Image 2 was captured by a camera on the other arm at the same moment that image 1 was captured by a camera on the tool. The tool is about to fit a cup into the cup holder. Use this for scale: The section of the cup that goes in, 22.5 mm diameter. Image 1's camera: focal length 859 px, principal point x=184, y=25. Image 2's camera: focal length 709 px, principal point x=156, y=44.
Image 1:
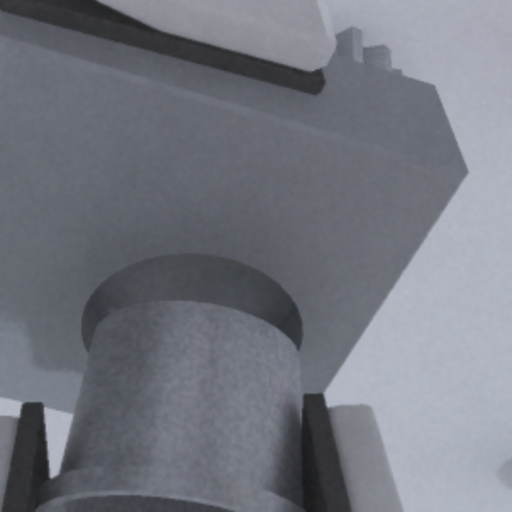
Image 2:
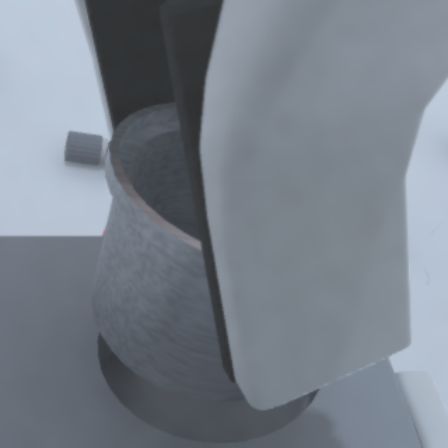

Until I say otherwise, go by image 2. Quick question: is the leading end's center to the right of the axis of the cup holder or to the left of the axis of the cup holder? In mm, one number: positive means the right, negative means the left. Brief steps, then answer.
Leading end at x=192, y=311, cup holder at x=210, y=339
Gap along the axis ≈ 4.3 mm
Pushed straight in, it lands at x=191, y=340
Its miss has a component of 19.2 px to the left
Scale that way ≈ 8.98 px/mm
Offset = 19.2 / 8.98 = 2.1 mm
=> -2.1
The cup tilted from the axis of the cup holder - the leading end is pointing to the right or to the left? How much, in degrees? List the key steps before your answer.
Leading end at x=192, y=311
10 mm back along its center line: x=217, y=240
If it were straight, that would be at x=194, y=237
The difference has a component of 23.9 px to the right
At about 9.69 px/mm, that's 23.9 / 9.69 = 2.5 mm
Its rear end leans asin(2.5 / 10) = 14° that way, so its leading end points to the left
=> left, 14°
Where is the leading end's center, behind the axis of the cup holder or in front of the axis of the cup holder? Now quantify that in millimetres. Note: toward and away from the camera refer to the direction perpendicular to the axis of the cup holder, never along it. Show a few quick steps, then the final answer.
Image 2: leading end at x=192, y=311, cup holder at x=210, y=339
Image 1: leading end at x=195, y=353, cup holder at x=191, y=334
Let g be the gap along the axis, d the offset away from image 2's camera, and s the offset to the right in image 2
s ≈ -2.1 mm
In image 2 it looks 2.7 mm out along the axis: 0.69 g + 0.72 d + 0.01 s = 2.7
In image 1 it looks 0.5 mm across the axis (right is positive): 0.92 d - 0.38 s = 0.5
Solving: g = 4.3 mm, d = -0.3 mm
=> in front, 0.3 mm
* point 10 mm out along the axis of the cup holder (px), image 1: x=189, y=412
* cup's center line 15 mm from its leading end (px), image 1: x=178, y=503
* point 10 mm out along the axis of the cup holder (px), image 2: x=213, y=269
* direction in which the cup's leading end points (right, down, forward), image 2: [-0.25, 0.88, 0.40]
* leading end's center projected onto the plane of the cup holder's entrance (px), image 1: x=196, y=321
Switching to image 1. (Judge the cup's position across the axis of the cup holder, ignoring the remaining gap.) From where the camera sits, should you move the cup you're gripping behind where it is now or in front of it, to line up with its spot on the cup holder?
Behind
